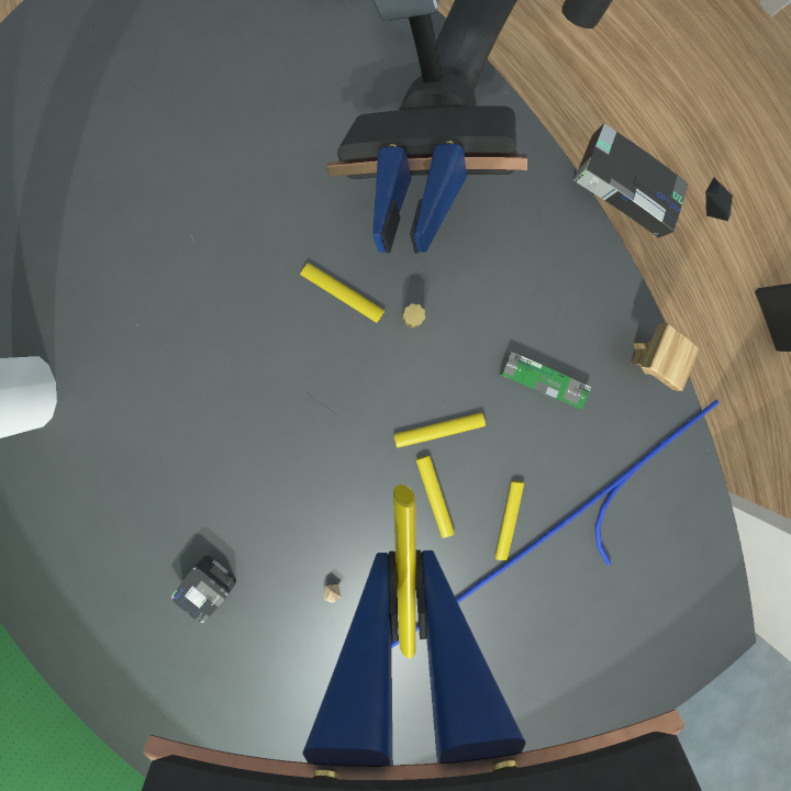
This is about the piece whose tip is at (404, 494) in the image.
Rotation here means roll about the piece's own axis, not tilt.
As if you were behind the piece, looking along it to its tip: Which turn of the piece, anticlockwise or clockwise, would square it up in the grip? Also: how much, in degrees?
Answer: Anticlockwise, 10.9 degrees
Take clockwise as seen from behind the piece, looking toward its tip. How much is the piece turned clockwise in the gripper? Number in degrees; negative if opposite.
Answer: 10.9
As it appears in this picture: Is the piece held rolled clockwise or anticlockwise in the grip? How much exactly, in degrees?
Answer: Anticlockwise, 10.9 degrees
